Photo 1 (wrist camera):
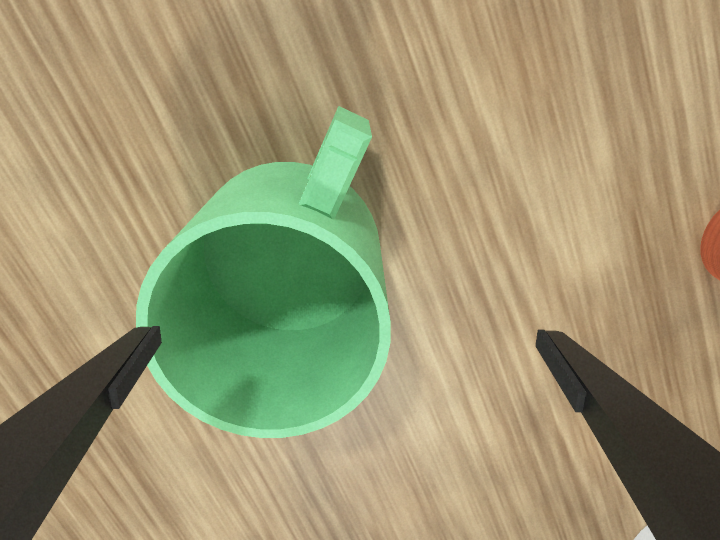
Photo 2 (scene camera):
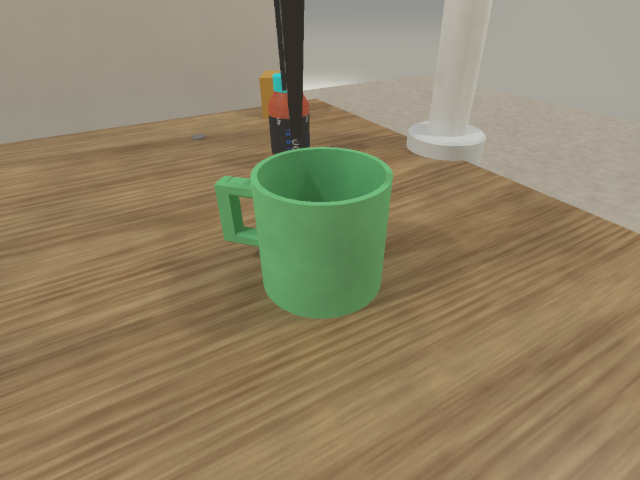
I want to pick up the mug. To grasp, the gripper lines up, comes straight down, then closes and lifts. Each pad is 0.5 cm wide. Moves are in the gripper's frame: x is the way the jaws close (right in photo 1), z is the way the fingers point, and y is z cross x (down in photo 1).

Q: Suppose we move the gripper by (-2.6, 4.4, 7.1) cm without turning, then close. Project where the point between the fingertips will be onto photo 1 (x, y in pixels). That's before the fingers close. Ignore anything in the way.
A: (284, 349)

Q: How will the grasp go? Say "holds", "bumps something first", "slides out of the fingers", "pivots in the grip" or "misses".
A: slides out of the fingers
